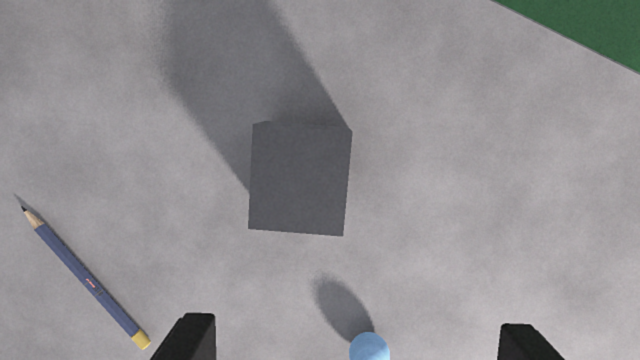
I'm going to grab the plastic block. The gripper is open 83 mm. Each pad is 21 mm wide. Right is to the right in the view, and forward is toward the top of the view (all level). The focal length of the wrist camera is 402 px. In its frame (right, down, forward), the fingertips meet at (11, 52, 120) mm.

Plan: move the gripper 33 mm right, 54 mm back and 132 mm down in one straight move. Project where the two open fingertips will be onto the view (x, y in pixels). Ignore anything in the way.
(327, 304) and (457, 308)

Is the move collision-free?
Yes.

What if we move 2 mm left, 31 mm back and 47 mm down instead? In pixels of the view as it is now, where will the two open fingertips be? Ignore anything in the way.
(245, 349) and (440, 356)

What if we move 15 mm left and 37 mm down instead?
(205, 292) and (418, 299)

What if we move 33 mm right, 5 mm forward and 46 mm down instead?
(327, 272) and (532, 278)

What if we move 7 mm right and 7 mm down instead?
(244, 336) and (508, 345)

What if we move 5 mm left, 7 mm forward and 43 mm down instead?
(231, 270) and (439, 277)
